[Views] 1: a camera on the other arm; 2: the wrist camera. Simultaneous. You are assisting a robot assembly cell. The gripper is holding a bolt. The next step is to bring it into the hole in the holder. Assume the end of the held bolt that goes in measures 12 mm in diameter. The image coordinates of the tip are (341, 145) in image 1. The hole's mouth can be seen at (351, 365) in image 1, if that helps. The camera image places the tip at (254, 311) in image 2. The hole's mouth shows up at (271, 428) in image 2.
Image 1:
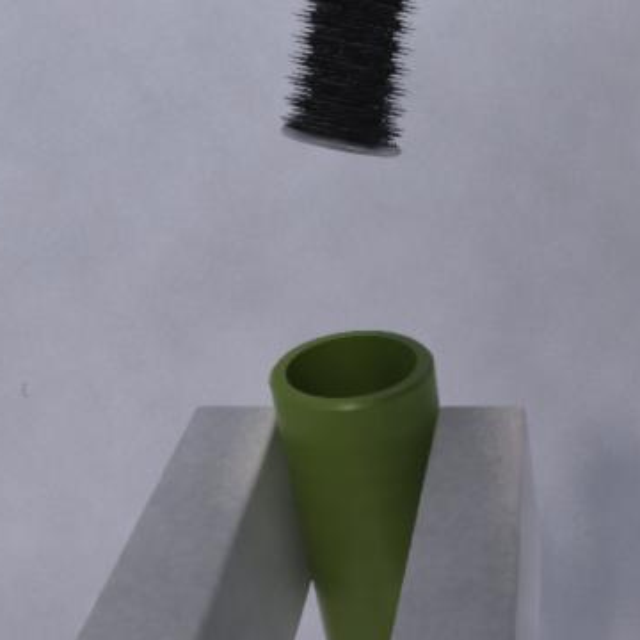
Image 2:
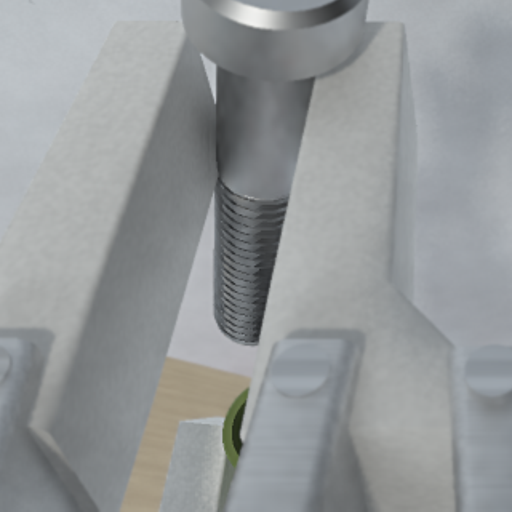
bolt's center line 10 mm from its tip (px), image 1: (353, 40)
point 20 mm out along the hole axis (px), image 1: (316, 163)
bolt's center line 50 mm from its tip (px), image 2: (269, 103)
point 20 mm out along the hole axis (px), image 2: (239, 409)
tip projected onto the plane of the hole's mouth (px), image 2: (279, 335)
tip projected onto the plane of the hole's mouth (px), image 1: (366, 300)
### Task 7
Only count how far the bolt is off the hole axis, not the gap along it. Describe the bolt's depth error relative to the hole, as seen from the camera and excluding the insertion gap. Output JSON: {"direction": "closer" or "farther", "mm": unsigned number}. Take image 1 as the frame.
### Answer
{"direction": "farther", "mm": 14.4}
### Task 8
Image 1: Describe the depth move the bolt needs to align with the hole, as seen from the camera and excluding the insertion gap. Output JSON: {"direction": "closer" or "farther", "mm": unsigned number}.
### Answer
{"direction": "closer", "mm": 14.4}
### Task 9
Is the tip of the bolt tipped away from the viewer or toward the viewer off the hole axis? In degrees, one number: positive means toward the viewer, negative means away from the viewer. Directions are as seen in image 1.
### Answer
13
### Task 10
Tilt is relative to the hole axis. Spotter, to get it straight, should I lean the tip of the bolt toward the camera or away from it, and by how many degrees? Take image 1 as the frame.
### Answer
Away from the camera, 13°
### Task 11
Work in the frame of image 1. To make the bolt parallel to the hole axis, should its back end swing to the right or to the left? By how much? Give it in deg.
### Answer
left, 16°
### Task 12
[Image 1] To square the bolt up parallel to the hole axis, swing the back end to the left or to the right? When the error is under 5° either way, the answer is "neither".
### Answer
left
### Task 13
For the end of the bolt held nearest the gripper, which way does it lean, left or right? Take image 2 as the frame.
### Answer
right
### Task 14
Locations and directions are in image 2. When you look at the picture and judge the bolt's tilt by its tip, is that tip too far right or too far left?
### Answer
The tip is too far left.
